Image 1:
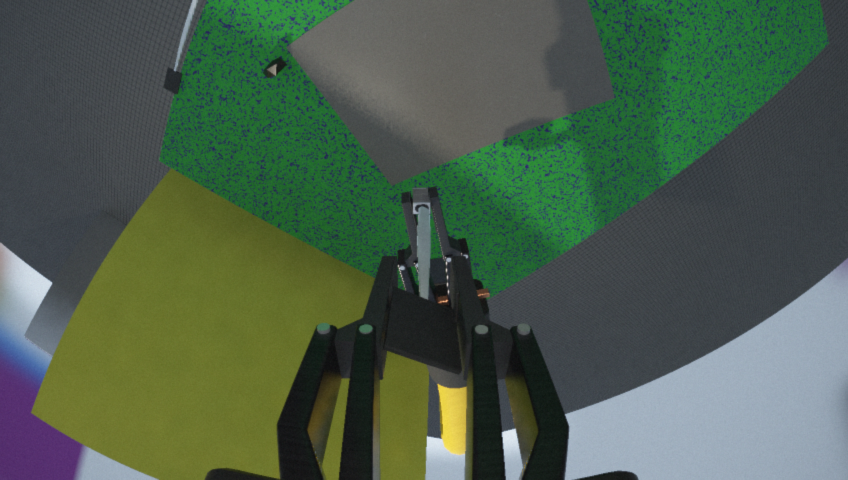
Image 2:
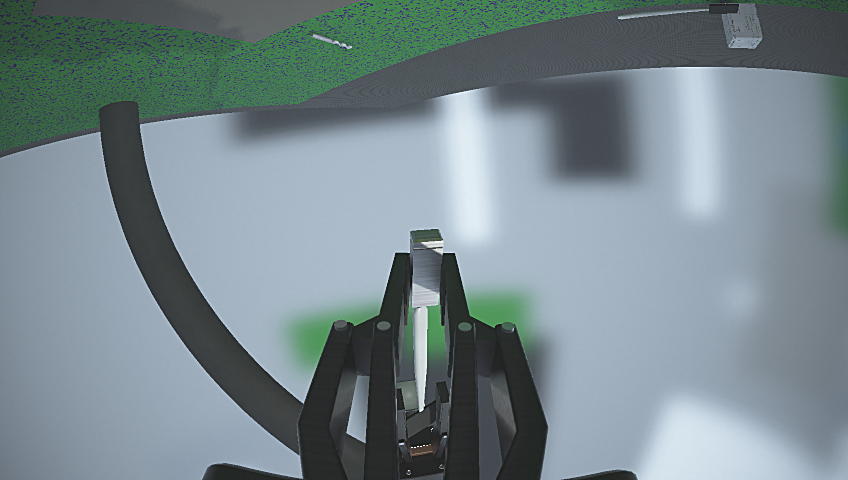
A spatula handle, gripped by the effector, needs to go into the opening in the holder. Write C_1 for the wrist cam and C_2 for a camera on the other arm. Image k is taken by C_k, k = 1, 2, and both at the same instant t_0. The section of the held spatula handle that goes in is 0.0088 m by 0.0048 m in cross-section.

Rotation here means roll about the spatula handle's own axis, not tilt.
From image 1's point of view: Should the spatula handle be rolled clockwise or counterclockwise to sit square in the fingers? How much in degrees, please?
Counterclockwise, 25°
